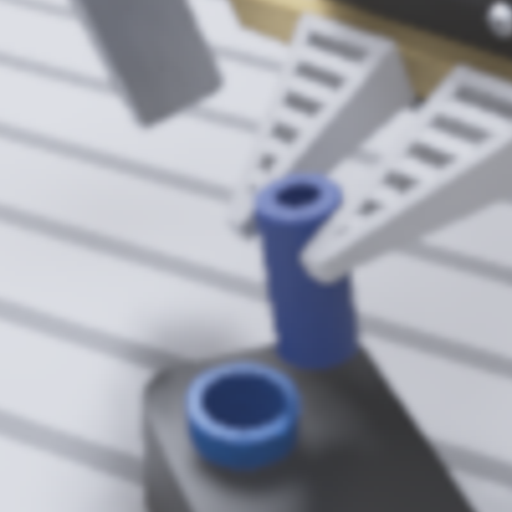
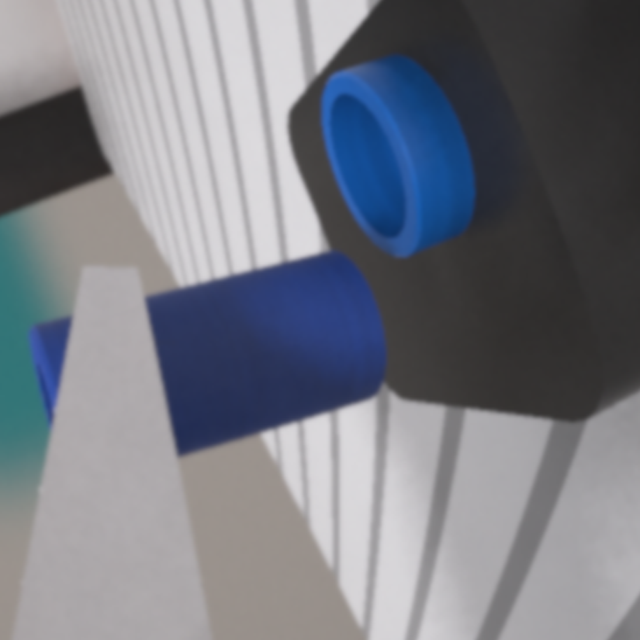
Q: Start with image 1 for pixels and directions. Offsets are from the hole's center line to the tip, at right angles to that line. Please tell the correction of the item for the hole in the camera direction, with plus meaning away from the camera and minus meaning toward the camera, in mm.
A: -7 mm
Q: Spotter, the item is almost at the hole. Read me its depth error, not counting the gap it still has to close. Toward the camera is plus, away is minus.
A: -7 mm
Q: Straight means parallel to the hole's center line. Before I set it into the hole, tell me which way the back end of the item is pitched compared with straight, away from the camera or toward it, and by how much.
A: Away from the camera by 4°
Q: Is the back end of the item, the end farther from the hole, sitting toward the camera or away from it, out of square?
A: Away from it
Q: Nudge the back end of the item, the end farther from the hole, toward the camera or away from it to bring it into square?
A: Toward the camera
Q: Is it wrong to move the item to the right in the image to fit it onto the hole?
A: Yes
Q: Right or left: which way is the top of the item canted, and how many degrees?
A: Left, 9 degrees
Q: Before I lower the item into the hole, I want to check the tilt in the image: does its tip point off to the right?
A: Yes
